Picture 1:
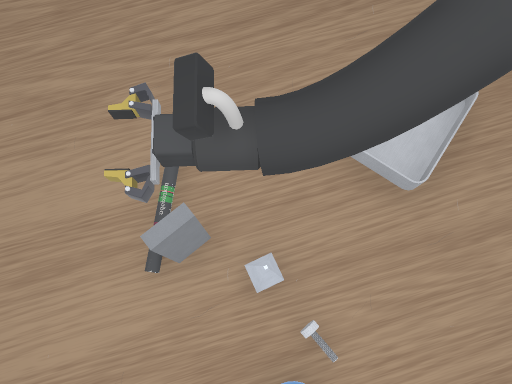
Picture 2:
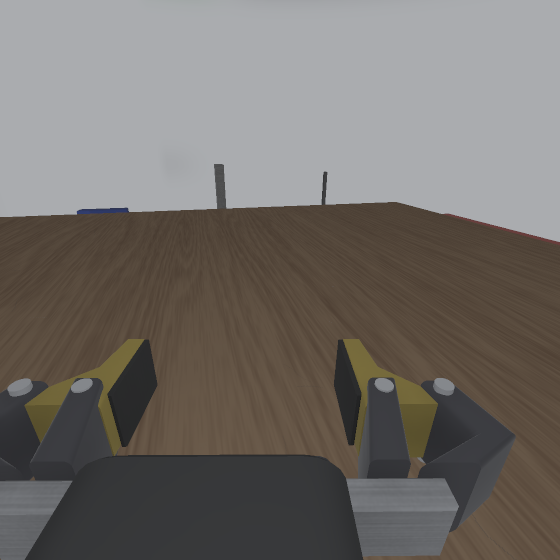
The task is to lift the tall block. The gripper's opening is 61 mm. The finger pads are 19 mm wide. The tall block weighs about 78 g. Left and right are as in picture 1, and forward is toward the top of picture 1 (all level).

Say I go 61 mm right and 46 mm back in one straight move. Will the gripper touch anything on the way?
Yes
